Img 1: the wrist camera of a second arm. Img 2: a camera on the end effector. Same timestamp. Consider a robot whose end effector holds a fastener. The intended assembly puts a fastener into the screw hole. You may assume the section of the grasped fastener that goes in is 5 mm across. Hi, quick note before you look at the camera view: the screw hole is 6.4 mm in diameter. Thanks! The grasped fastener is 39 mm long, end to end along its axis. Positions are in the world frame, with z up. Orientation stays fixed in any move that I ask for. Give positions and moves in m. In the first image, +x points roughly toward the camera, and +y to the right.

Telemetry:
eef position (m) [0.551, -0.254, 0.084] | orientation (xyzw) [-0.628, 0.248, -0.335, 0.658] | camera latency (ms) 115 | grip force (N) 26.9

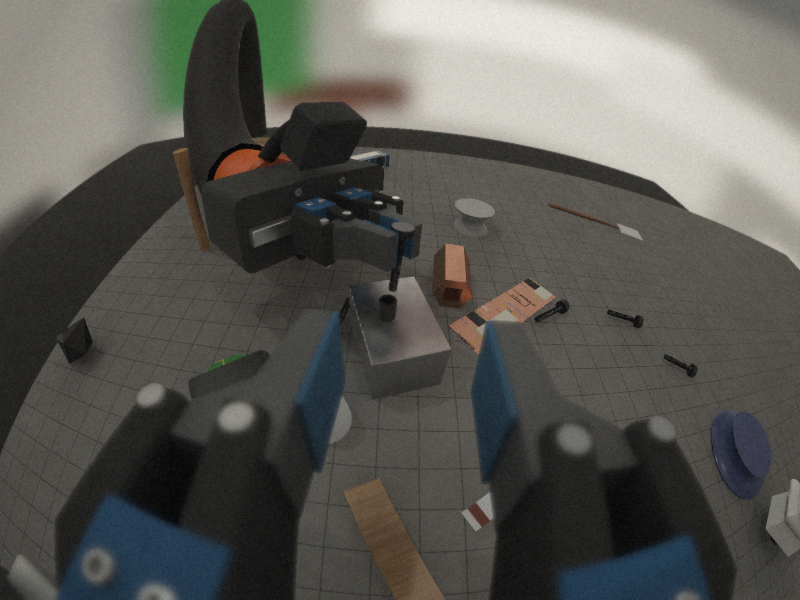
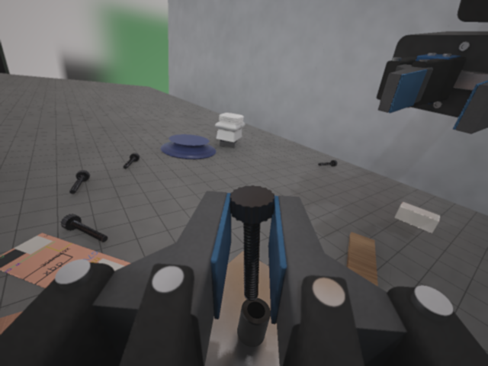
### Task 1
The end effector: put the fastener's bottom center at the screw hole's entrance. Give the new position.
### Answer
[0.553, -0.256, 0.077]
